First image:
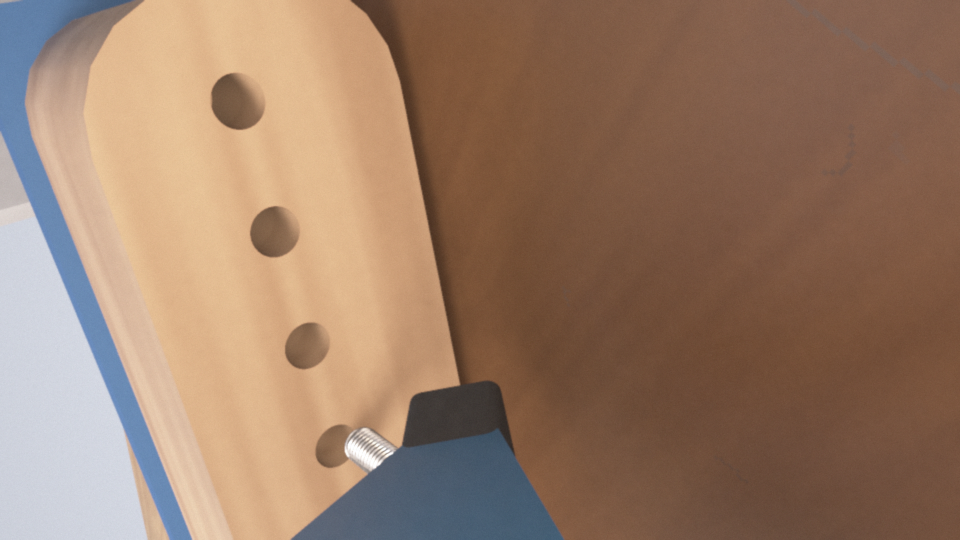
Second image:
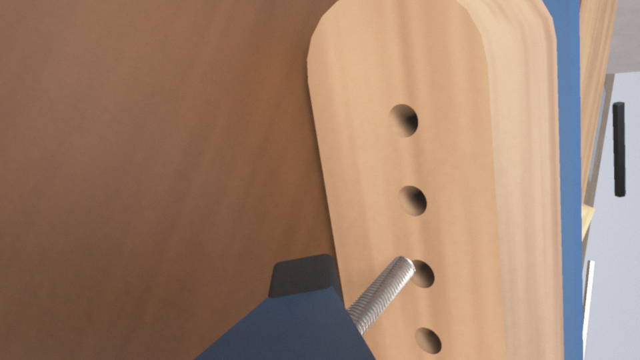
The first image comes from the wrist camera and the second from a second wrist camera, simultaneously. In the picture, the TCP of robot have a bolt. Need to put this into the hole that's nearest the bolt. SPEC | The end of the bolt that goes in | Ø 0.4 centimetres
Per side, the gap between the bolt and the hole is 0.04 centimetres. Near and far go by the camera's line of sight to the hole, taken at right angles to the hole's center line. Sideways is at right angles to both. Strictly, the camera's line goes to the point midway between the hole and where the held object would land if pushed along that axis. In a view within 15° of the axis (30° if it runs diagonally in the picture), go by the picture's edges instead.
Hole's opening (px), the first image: (336, 446)
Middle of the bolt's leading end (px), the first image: (360, 443)
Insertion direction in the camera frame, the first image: [-0.62, -0.21, 0.75]
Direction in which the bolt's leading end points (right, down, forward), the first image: [-0.57, -0.16, 0.81]
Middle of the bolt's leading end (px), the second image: (404, 266)
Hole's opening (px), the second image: (420, 274)
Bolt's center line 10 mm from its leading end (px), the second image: (373, 301)
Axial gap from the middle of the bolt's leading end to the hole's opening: 0.0 cm
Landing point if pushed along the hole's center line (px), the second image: (405, 265)
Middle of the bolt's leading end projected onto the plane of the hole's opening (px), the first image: (359, 442)

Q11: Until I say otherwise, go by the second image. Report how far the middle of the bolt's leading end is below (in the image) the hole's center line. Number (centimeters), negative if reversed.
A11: -0.3

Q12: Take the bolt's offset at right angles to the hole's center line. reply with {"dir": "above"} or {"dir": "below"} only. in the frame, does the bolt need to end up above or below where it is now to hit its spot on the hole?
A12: {"dir": "below"}

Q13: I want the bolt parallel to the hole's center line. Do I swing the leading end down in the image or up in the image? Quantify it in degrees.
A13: Down, 5°

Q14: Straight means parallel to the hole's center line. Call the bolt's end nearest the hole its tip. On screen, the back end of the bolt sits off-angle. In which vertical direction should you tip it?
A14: Up

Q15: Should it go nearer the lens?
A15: Yes

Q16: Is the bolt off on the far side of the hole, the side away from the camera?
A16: Yes

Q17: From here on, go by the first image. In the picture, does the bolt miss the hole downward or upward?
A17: It misses upward in the picture.

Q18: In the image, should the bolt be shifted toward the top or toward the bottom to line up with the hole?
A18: Toward the bottom
